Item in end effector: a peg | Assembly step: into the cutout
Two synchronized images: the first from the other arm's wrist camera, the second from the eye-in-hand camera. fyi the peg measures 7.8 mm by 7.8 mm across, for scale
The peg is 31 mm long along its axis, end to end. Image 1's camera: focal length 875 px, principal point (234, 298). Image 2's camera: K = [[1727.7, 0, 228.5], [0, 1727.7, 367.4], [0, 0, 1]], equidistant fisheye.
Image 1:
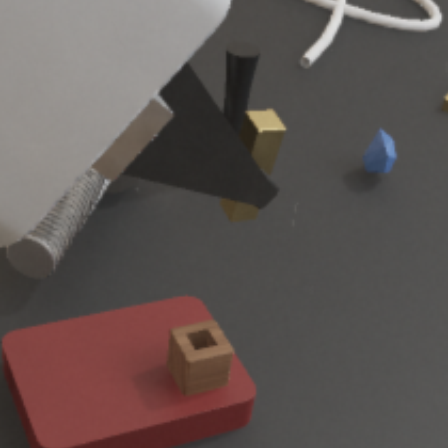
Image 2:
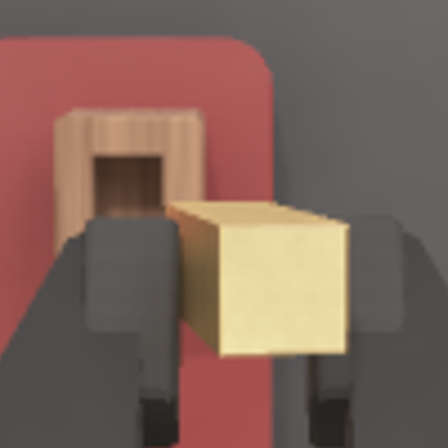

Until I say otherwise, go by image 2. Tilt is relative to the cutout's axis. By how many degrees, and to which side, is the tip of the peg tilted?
8° to the left
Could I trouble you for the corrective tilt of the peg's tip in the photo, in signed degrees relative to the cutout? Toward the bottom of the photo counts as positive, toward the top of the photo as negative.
-3°
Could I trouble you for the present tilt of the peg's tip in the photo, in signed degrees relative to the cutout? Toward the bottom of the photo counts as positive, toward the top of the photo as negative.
+3°
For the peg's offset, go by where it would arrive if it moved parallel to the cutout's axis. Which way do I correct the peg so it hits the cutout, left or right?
left
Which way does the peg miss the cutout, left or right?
right
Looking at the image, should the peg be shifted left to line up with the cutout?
Yes
